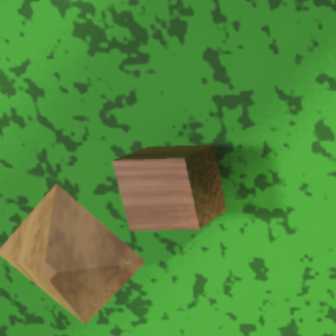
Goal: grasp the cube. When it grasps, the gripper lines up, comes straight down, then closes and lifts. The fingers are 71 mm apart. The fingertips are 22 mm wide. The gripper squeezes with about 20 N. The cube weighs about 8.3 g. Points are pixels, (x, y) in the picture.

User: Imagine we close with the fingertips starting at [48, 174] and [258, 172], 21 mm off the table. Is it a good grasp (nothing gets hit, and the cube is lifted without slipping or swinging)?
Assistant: Yes
